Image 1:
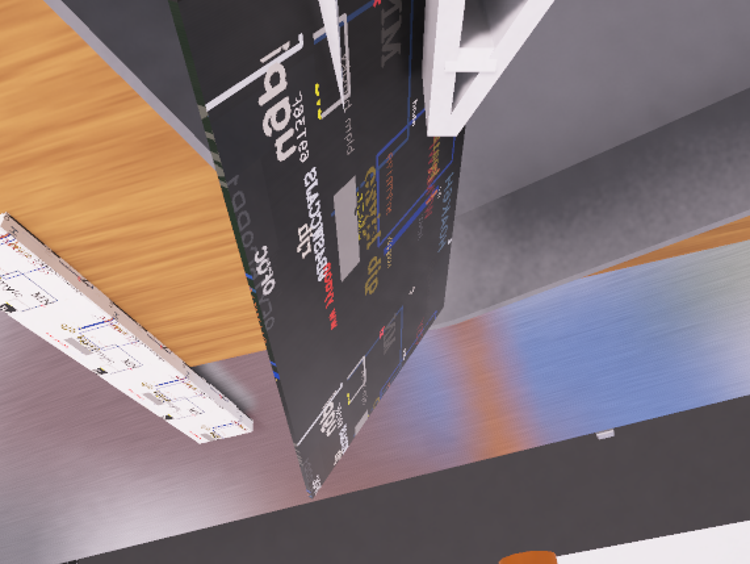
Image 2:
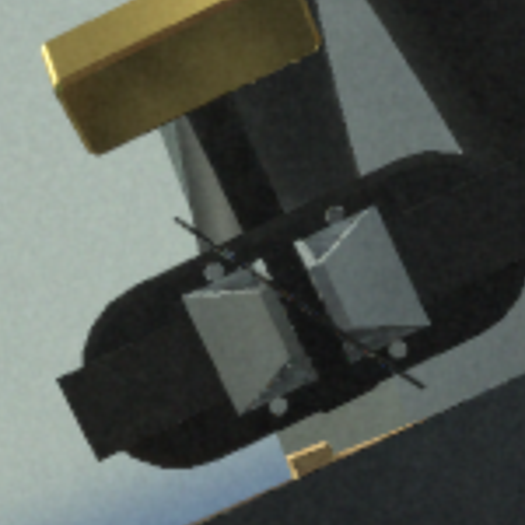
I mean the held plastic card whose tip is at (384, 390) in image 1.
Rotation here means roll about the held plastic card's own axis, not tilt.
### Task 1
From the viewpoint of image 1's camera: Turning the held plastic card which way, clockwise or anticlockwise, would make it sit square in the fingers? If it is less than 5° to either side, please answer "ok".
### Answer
anticlockwise
